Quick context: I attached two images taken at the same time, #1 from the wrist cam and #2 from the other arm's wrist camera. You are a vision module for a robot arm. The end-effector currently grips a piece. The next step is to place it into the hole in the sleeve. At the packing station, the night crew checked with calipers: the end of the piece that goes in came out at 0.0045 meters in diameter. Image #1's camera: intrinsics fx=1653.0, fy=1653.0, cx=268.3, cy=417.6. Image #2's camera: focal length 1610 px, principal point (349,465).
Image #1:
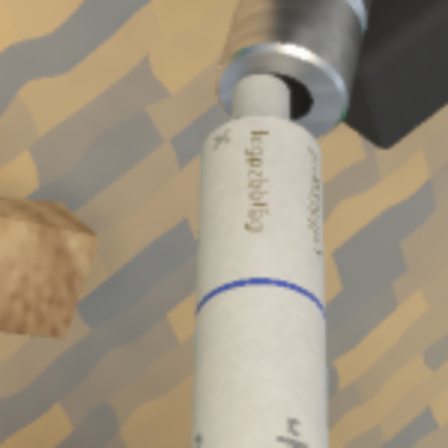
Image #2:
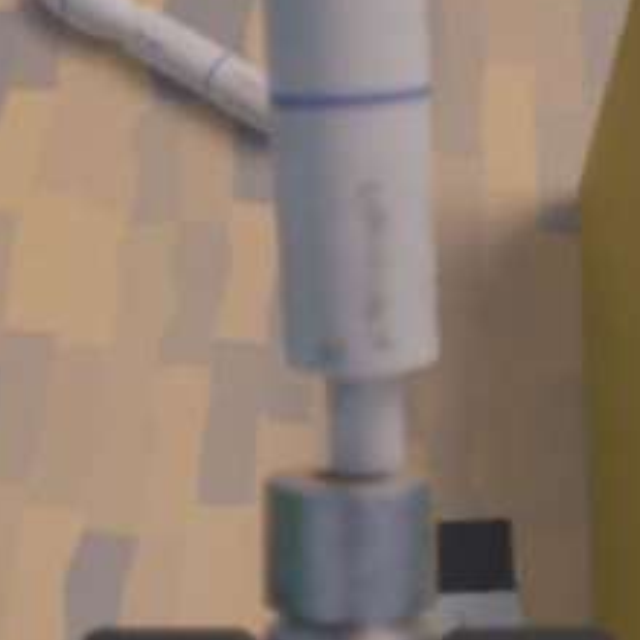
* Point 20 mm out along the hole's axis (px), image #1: (228,298)
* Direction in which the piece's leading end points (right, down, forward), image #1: [0.00, -0.83, 0.55]
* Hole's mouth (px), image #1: (280,97)

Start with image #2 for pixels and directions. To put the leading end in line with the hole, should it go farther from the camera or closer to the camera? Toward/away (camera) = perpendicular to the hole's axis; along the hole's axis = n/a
Closer
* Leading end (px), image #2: (366,463)
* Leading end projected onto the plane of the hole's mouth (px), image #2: (366,472)
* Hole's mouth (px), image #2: (349,475)
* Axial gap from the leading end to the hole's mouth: 0.6 mm
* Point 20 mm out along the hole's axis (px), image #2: (349,135)
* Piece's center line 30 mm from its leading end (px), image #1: (260,417)
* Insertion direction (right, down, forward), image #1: [0.19, -0.82, 0.54]

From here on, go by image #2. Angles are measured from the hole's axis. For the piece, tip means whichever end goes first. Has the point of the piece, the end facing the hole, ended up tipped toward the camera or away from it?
Away from it

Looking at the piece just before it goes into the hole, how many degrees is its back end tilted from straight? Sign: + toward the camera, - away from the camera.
+10°
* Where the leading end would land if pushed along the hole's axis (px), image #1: (262,89)
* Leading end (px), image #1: (260,94)
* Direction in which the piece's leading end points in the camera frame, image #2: [0.05, 0.95, 0.32]
